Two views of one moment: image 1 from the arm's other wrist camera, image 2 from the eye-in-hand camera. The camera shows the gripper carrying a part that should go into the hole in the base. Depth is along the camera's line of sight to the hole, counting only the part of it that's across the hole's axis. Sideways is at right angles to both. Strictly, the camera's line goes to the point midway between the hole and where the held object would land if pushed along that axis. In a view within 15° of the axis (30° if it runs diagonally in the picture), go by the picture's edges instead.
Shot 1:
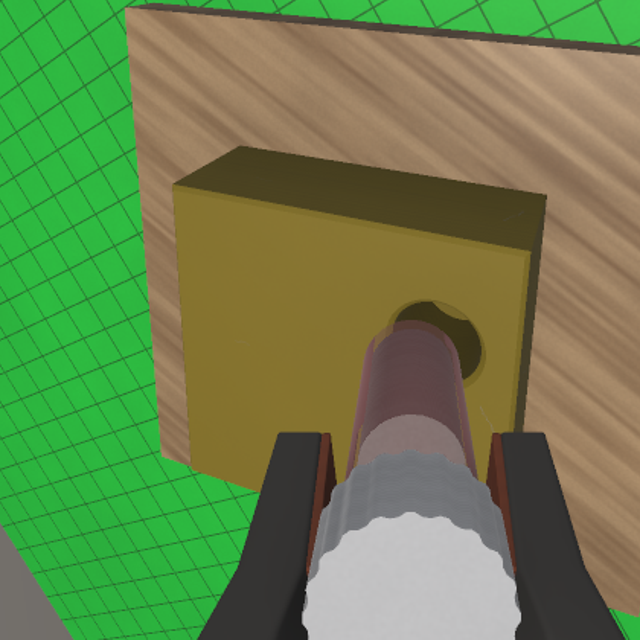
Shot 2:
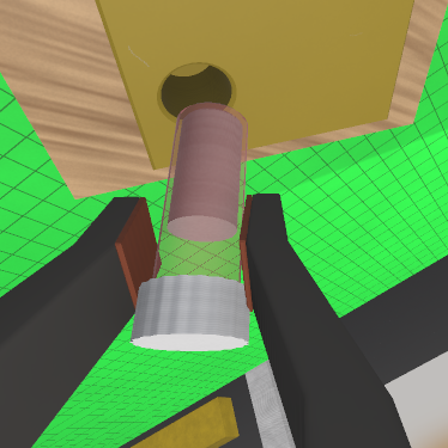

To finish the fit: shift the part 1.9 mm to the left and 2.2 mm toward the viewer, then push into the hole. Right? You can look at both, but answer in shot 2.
No. Swing the part's back end 18° to the right and 11° toward the viewer, pivoting on its tip. Then make that move, and slide it straight in.
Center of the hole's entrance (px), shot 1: [434, 346]
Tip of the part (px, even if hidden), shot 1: [411, 364]
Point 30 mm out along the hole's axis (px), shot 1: [385, 454]
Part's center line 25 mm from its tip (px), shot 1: [411, 440]
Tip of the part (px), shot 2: [213, 122]
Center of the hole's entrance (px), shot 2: [198, 96]
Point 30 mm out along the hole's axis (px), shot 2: [220, 171]
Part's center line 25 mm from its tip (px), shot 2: [205, 204]
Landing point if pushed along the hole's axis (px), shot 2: [206, 101]
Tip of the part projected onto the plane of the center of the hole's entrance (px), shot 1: [425, 335]
